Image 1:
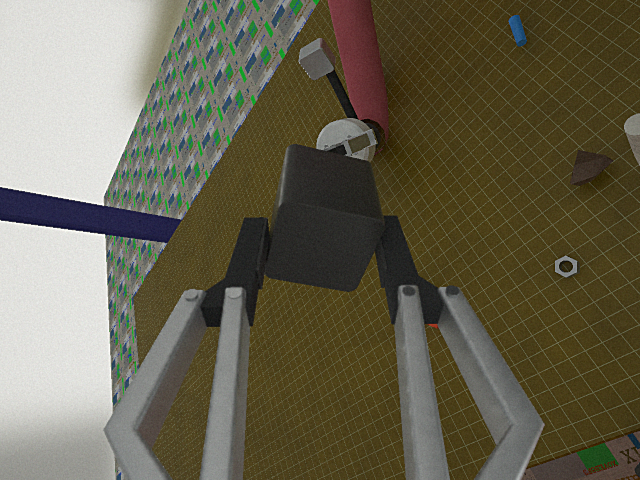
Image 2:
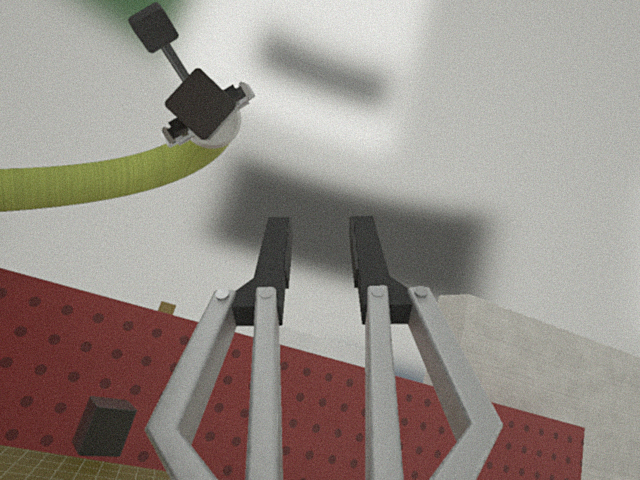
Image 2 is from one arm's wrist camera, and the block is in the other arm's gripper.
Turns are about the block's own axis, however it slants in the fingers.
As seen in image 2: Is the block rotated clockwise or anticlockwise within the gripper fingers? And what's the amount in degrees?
Anticlockwise, 15°
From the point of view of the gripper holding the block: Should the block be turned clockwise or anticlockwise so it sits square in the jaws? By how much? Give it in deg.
Anticlockwise, 15°
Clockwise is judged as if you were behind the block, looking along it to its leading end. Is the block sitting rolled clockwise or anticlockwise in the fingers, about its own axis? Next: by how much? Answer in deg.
Clockwise, 15°
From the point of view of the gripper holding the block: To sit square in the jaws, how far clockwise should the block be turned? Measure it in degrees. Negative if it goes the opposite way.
-15
